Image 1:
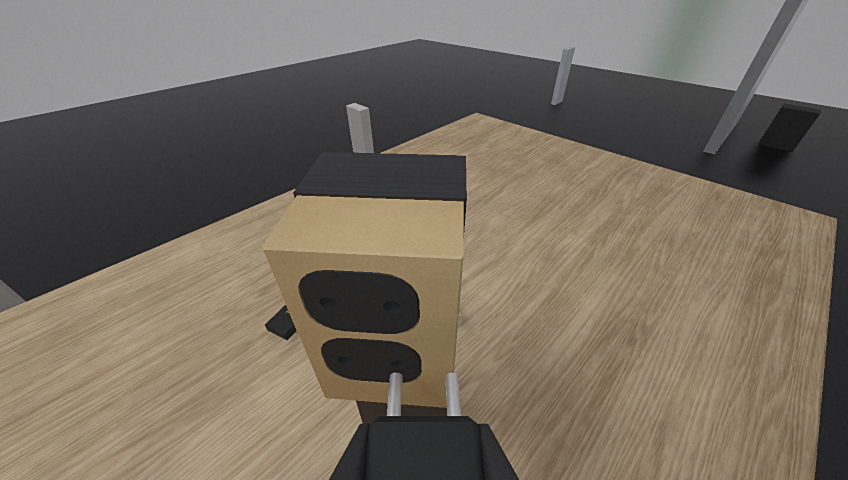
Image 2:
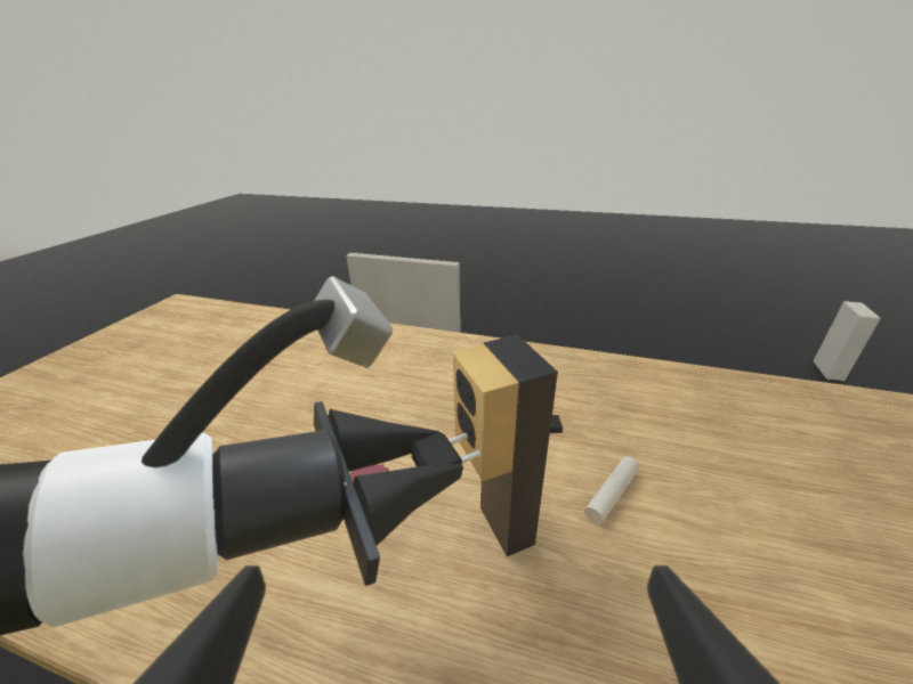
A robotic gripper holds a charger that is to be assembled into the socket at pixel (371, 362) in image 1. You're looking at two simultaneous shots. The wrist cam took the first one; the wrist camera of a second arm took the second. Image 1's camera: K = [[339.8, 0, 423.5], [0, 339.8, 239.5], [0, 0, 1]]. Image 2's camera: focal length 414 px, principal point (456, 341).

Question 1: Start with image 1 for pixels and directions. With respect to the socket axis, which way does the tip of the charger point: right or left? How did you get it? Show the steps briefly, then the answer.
Tip at (423, 374)
30 mm back along its center line: (423, 477)
If it were straight, that would be at (414, 476)
The difference has a component of 9.1 px right
At about 3.61 px/mm, that's 9.1 / 3.61 = 2.5 mm
Its rear end leans asin(2.5 / 30) = 5° that way, so its tip points left
Answer: Left

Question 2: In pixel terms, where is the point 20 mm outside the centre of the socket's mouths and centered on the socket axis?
(358, 422)

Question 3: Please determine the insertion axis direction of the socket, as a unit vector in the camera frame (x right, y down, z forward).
[0.08, -0.64, 0.77]

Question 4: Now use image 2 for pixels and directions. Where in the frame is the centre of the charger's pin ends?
(473, 444)

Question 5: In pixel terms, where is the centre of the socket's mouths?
(465, 425)

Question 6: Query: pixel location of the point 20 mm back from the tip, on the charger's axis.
(448, 454)

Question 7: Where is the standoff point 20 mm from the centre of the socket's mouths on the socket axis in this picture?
(440, 432)

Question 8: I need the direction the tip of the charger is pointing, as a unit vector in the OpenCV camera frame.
[0.89, -0.25, 0.38]

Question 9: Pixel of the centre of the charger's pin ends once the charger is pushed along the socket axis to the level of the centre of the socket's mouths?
(476, 443)

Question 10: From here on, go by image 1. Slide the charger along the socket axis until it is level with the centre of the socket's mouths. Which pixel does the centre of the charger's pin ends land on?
(424, 368)

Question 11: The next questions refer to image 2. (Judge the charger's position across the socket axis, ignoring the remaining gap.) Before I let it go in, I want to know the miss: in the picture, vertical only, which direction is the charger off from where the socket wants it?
Down

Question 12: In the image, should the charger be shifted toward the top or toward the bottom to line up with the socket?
Toward the top

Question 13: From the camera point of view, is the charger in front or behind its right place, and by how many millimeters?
In front, 11.8 mm

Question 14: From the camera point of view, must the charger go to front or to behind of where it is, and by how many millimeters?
To behind, 11.8 mm
